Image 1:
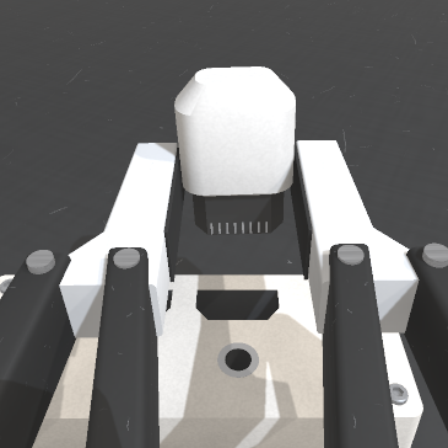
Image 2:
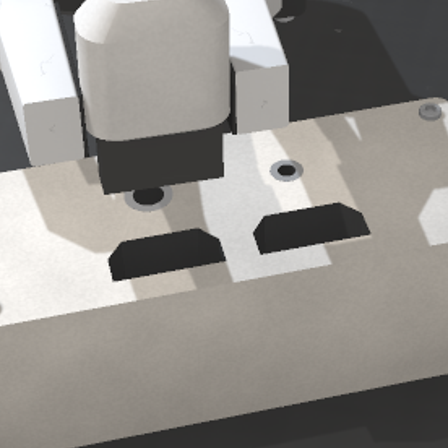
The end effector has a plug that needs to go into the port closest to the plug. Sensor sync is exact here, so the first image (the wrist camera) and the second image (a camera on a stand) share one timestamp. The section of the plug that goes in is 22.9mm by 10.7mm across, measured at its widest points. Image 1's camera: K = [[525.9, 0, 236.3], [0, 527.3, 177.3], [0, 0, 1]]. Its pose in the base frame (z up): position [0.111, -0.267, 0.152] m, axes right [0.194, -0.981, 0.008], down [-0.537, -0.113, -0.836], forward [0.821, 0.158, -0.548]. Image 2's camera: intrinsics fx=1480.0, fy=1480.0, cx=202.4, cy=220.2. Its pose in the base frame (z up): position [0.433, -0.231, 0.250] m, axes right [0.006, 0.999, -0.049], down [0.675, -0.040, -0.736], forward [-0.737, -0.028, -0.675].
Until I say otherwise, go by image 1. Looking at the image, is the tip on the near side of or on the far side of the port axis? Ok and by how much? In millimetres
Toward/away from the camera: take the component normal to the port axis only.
4.4 mm to the far side

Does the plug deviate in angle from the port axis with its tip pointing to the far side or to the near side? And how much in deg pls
1° to the far side

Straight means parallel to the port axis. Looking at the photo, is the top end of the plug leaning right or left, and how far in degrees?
Left, 2°

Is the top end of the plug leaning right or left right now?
Left
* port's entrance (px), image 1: [237, 304]
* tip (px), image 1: [239, 221]
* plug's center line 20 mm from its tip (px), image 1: [236, 156]
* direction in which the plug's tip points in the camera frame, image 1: [0.03, 0.83, 0.56]
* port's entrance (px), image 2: [164, 252]
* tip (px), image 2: [158, 169]
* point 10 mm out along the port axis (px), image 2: [161, 216]
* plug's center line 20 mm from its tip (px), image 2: [154, 84]
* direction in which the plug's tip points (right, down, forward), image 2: [0.02, 0.75, 0.66]
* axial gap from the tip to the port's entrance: 26.2 mm
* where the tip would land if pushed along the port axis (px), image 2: [167, 267]
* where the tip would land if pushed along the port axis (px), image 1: [238, 293]
